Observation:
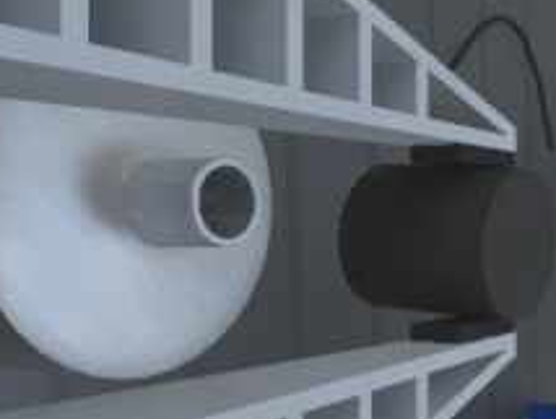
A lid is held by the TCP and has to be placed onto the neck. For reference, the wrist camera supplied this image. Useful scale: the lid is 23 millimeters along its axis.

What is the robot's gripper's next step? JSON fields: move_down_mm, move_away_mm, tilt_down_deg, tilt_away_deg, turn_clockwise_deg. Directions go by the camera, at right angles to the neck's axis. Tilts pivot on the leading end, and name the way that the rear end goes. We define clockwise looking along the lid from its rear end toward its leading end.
{"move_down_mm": -5.5, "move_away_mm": 13.3, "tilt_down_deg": -3, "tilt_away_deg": 1, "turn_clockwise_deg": 0}
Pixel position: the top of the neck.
x=227, y=202
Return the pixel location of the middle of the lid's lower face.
x=385, y=235
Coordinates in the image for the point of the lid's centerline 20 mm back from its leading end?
x=501, y=243
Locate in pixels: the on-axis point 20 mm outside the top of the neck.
x=317, y=201
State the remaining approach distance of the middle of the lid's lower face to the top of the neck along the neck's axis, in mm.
43.7 mm
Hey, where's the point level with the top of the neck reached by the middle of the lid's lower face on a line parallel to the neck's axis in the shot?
x=166, y=233
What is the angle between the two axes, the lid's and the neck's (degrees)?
3°
